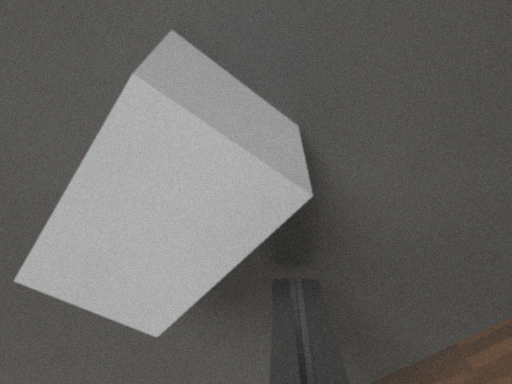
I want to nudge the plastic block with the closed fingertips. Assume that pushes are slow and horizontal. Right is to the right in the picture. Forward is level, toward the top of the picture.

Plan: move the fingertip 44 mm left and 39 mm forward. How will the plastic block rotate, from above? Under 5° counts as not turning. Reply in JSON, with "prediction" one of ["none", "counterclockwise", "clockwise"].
{"prediction": "clockwise"}
